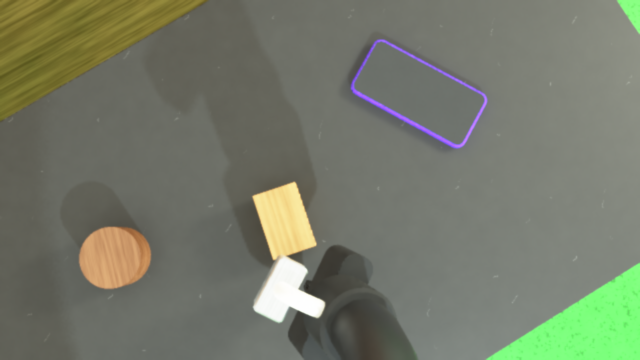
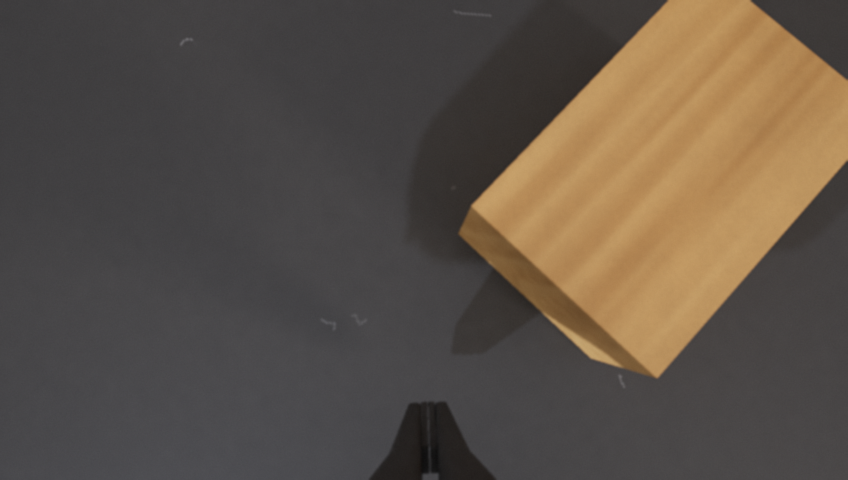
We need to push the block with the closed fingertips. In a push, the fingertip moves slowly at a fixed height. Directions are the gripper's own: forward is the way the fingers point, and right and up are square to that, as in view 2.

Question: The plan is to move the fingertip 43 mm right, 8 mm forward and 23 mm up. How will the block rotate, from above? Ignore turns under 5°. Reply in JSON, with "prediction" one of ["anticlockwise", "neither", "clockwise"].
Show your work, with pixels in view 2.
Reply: The push goes from [428, 412] to [607, 299].
In view 2, it goes mostly right.
The center of mass is at [641, 182]. Projected to the push's height, it's at [631, 188].
The push's line passes below the center of mass.
Pushing right, below the center of mass, turns it counterclockwise.
Answer: {"prediction": "anticlockwise"}
